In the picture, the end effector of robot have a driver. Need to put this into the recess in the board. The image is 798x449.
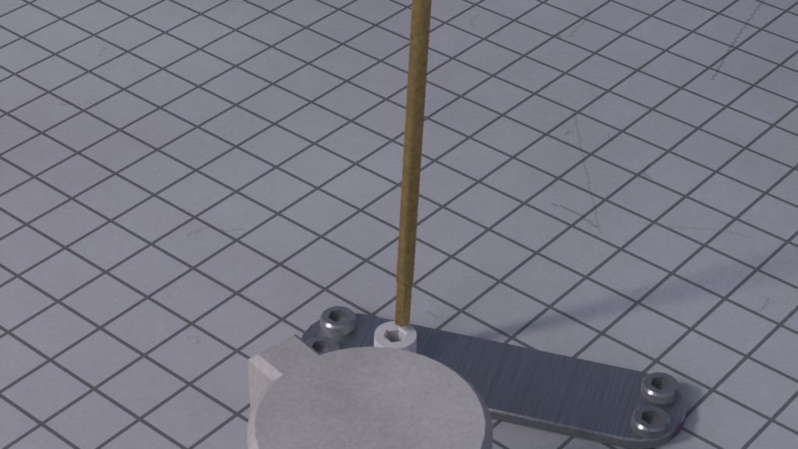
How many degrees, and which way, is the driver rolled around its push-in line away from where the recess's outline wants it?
17° counterclockwise.
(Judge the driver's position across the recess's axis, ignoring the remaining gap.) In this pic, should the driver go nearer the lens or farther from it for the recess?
Nearer
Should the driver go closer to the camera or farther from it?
Closer
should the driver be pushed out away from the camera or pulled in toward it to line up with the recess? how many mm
pulled in toward the camera, 1.9 mm
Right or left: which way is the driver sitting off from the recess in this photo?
right
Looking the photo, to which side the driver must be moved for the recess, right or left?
Left
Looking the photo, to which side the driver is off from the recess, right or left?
Right
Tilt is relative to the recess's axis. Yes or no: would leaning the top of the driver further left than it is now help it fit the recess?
yes
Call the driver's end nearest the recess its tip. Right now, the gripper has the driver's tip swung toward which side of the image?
Left
